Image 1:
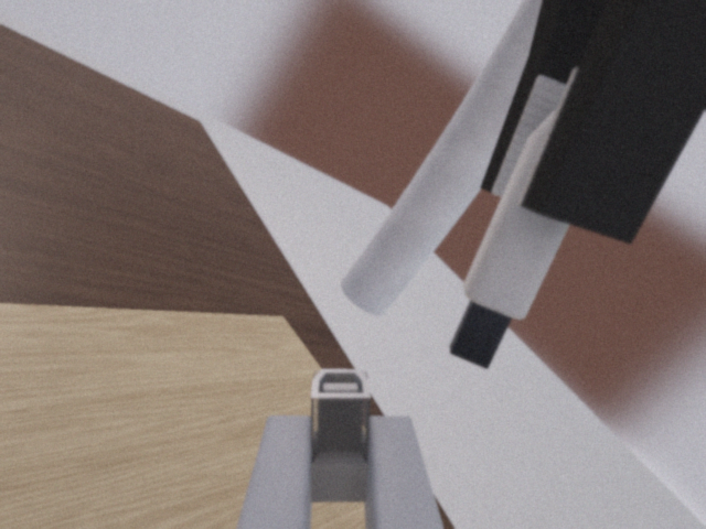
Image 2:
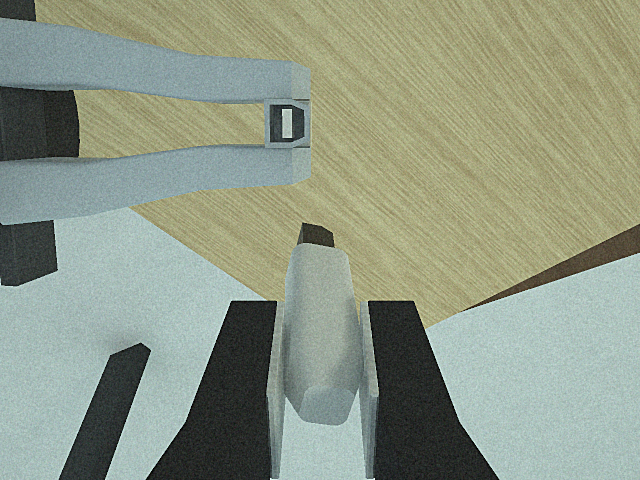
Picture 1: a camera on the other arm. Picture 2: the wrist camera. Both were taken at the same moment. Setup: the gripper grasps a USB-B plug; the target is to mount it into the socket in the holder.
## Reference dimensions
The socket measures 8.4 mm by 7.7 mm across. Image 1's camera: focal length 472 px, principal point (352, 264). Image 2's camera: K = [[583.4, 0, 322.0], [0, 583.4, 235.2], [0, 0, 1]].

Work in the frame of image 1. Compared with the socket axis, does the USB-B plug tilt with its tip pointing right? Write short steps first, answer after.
Tip at (467, 355)
30 mm back along its center line: (529, 219)
If it were straight, that would be at (482, 210)
The difference has a component of 51.4 px right
At about 5.46 px/mm, that's 51.4 / 5.46 = 9.4 mm
Its back end leans asin(9.4 / 30) = 18° that way, so its tip points left
Answer: no

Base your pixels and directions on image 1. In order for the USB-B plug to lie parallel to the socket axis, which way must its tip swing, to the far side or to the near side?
far side

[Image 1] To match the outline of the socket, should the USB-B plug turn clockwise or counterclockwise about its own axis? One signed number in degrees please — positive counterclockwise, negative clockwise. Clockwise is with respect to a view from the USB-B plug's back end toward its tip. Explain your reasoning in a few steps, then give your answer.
Across its tip, its midline runs from (448, 348) to (485, 363)
Matched to the socket, that would run from (449, 349) to (484, 361)
So it's rolled about 13° clockwise
Answer: 13

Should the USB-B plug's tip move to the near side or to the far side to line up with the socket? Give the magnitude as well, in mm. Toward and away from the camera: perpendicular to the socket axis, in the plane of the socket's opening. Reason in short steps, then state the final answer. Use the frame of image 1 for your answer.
Tip at (467, 355), socket at (340, 382)
Gap along the axis ≈ 2.7 mm
Pushed straight in, it lands at (465, 367)
Its miss has a component of 26.4 px to the far side
Scale that way ≈ 2.53 px/mm
Offset = 26.4 / 2.53 = 10.4 mm
Answer: near side, 10.4 mm
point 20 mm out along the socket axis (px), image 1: (342, 284)
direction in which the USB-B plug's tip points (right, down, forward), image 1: [-0.35, 0.91, 0.21]
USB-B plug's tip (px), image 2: (314, 239)
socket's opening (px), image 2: (287, 123)
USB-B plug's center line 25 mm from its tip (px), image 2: (319, 306)
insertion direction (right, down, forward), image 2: [0.00, -0.19, 0.98]
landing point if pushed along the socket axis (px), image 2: (314, 237)

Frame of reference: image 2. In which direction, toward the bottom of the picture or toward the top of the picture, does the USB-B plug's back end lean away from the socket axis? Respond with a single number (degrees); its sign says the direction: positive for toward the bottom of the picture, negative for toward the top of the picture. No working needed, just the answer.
19

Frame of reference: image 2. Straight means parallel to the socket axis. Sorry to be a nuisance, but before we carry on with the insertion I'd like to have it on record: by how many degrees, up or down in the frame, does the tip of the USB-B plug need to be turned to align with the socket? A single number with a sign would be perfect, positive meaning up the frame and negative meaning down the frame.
-19°
